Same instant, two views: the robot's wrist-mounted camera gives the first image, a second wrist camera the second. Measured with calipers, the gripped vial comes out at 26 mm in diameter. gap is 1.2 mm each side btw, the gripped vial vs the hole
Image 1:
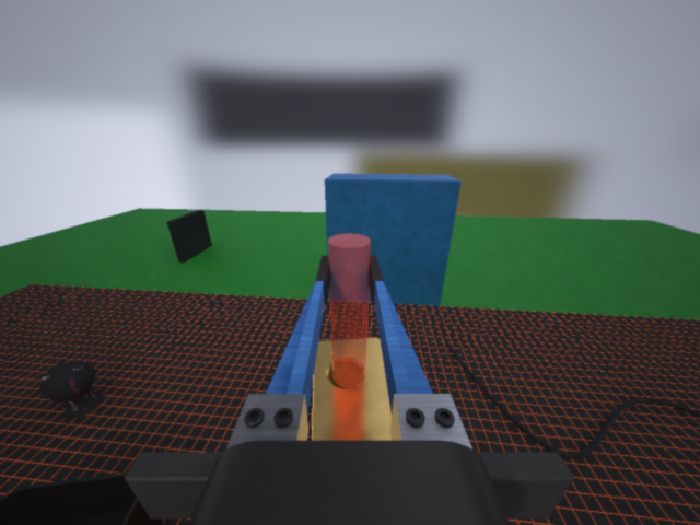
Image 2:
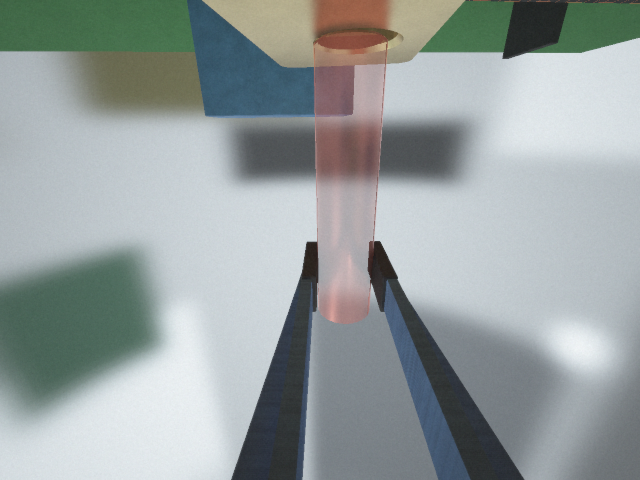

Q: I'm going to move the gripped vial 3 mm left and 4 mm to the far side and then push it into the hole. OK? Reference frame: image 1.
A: Yes. It's already straight, so go ahead.
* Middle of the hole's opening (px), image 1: (345, 371)
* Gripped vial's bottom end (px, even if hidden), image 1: (349, 375)
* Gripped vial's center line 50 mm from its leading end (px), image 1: (349, 324)
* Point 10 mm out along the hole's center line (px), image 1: (345, 362)
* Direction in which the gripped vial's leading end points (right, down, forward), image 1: [0.00, 0.91, 0.43]
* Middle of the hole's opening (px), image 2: (357, 43)
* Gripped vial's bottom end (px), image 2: (350, 40)
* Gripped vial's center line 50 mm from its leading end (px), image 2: (346, 183)
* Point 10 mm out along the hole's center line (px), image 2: (356, 74)
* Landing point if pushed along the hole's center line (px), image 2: (350, 40)
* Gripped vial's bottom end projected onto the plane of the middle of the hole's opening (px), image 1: (349, 375)
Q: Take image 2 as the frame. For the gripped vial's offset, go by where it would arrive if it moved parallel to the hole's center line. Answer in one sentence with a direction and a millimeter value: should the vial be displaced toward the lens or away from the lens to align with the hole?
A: It should be displaced 4 mm away from the lens.
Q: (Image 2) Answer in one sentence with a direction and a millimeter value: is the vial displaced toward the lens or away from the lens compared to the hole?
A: It is displaced 4 mm toward the lens.
